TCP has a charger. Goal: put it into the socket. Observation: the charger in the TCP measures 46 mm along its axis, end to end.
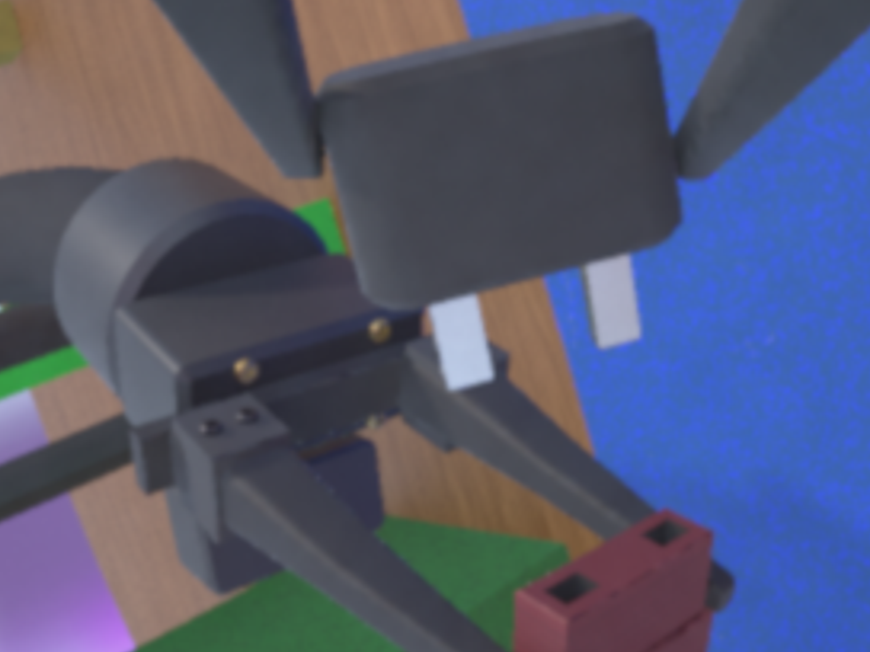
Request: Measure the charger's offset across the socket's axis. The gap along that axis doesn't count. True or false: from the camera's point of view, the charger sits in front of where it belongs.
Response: False

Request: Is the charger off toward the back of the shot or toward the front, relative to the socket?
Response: Toward the back

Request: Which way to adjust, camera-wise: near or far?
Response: Near.

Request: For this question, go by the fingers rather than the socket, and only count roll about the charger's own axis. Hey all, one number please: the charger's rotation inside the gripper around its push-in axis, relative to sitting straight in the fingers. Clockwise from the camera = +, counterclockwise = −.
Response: -8.9°

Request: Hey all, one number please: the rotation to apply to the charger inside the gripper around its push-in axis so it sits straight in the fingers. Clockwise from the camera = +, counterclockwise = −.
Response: 8.9°

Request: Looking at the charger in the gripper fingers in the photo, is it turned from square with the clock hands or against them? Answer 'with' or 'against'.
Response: against

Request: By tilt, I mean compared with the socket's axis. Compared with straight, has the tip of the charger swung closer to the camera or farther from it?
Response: farther

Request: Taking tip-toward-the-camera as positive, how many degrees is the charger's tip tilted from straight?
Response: -3.8 degrees

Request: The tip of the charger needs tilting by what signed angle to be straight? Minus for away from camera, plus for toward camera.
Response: +3.8°

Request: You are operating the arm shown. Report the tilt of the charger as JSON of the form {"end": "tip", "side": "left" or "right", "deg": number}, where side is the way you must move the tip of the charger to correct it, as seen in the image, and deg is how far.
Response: {"end": "tip", "side": "left", "deg": 10.5}

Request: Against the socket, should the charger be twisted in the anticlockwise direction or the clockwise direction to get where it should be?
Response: anticlockwise

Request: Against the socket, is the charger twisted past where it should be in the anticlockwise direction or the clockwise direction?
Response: clockwise

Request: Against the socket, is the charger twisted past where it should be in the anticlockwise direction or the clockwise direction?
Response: clockwise

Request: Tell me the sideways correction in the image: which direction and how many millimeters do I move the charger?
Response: Right, 13 mm

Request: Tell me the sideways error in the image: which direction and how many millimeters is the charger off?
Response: Left, 13 mm

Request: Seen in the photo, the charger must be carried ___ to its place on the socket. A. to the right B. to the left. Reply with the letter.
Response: A
